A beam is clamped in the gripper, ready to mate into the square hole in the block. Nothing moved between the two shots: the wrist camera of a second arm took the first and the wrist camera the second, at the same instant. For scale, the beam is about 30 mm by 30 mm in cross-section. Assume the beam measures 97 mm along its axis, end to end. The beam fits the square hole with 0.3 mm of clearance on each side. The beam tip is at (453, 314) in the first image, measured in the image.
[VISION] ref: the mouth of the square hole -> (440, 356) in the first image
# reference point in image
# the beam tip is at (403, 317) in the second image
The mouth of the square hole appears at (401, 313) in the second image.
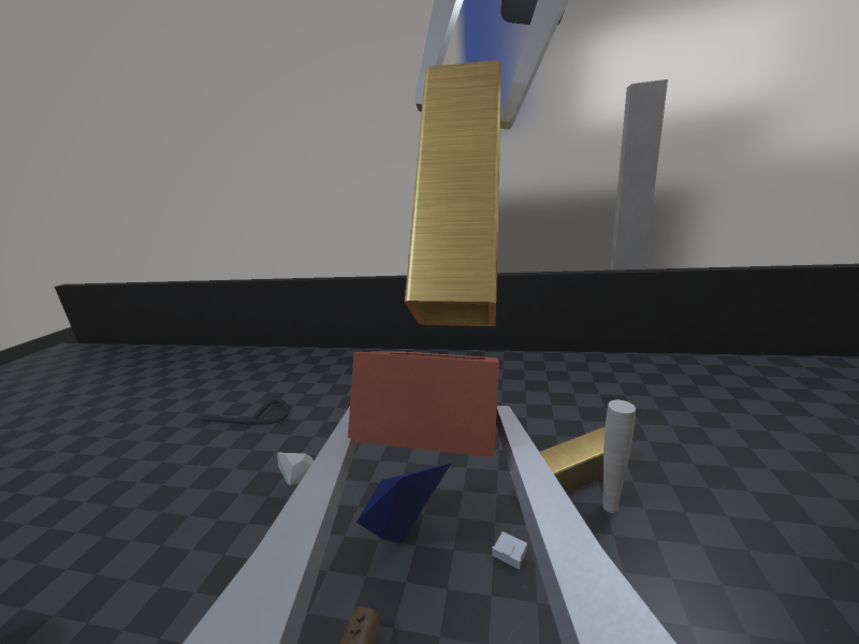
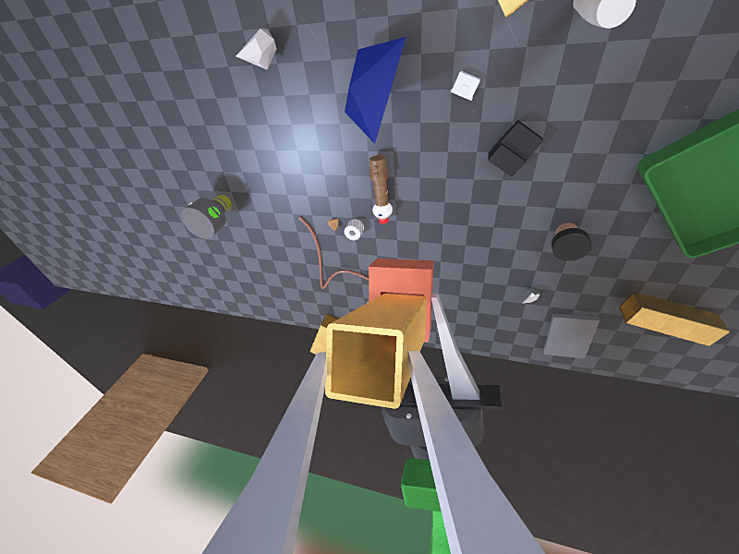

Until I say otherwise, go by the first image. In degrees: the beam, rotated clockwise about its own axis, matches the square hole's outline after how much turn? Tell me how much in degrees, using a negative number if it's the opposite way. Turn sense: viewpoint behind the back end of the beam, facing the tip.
0
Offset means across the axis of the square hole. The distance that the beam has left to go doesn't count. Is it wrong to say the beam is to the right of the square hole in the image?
No
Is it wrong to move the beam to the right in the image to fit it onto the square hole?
Yes
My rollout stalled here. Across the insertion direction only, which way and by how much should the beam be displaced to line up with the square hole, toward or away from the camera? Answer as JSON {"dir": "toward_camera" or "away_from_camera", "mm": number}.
{"dir": "toward_camera", "mm": 3.0}
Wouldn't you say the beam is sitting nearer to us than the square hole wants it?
No
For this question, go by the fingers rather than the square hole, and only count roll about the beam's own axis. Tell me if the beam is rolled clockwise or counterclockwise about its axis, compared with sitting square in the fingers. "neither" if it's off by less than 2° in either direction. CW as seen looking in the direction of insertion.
Clockwise
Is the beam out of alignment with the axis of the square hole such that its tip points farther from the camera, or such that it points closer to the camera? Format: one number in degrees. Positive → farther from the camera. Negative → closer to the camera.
-12
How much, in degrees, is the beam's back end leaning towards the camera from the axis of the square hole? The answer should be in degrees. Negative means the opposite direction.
-12
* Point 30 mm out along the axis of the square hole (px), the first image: (445, 270)
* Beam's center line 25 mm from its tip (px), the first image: (456, 250)
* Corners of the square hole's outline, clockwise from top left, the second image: (380, 291), (424, 294), (422, 334), (380, 331)
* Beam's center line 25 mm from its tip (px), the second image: (396, 325)
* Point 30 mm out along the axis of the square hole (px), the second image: (394, 331)
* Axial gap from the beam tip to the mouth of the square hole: 14.9 mm
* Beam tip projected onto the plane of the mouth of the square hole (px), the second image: (406, 309)
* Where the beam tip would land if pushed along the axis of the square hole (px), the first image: (450, 356)
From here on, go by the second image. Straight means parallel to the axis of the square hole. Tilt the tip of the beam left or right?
Left
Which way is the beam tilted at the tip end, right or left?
Right
